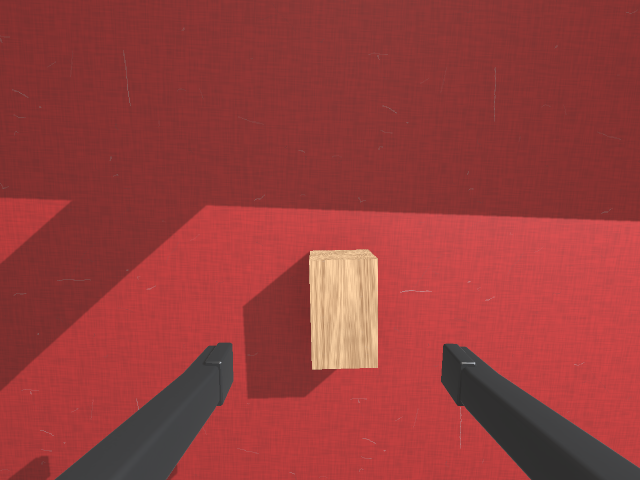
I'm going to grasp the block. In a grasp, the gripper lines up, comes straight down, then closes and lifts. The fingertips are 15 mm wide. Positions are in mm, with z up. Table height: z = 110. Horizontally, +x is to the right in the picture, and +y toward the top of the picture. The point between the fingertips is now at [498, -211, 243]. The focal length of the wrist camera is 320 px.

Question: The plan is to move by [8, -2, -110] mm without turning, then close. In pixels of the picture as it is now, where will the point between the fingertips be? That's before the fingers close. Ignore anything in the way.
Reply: [338, 291]

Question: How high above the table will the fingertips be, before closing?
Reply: 23 mm

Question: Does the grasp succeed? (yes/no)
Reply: yes
